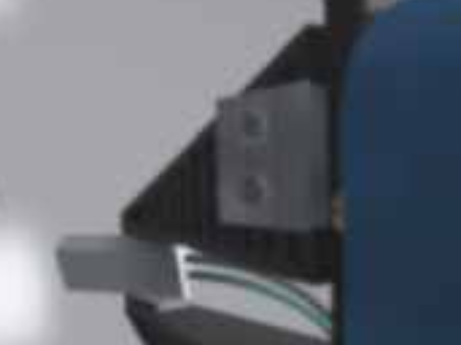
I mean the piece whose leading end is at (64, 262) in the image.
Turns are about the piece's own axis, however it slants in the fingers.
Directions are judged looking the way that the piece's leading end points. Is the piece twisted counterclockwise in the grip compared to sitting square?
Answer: yes
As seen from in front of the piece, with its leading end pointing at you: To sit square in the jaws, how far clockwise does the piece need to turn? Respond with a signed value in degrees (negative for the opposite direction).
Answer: -24
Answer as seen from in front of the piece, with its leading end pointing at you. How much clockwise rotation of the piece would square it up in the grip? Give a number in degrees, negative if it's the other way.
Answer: -24
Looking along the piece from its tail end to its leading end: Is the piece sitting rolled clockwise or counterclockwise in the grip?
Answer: counterclockwise
